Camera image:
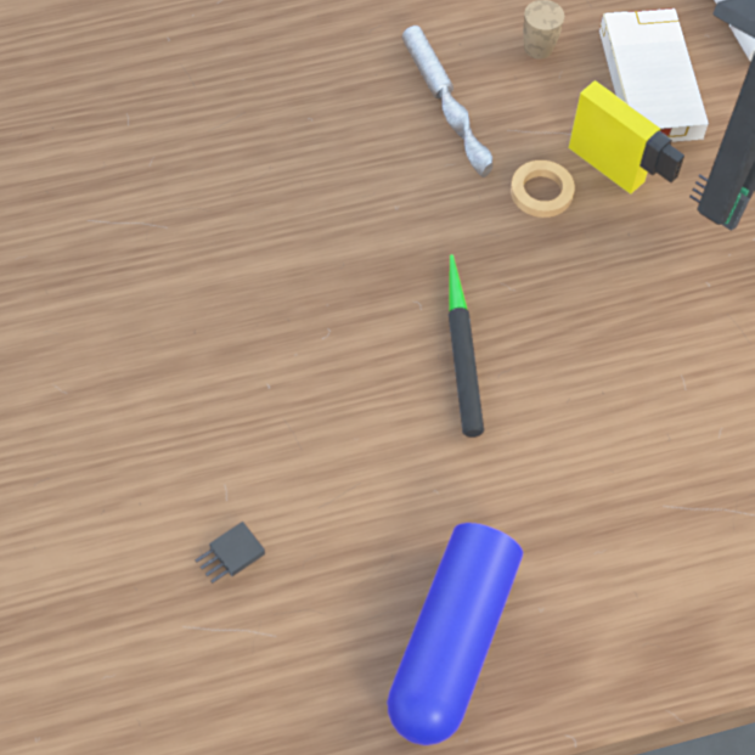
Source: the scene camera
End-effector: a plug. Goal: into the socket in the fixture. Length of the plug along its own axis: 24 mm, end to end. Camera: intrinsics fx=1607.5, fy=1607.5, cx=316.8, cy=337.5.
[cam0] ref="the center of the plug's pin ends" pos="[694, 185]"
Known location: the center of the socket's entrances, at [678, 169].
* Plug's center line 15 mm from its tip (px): [723, 204]
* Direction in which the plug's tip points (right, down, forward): [-0.70, -0.56, 0.44]
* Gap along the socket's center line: 9.2 mm
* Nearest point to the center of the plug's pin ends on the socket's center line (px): [695, 182]
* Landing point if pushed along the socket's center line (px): [677, 173]
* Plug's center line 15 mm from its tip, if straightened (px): [722, 206]
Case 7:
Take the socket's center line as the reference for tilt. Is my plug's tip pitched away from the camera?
Yes.
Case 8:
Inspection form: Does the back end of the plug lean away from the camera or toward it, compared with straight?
The back end leans 4° toward the camera.
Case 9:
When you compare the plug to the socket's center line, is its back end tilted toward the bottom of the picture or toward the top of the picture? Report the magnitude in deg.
Up, 3°
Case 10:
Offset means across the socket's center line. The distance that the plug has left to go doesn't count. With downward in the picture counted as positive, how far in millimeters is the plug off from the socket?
+1.3 mm
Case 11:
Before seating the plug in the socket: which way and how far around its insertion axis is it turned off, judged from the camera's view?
clockwise 24°
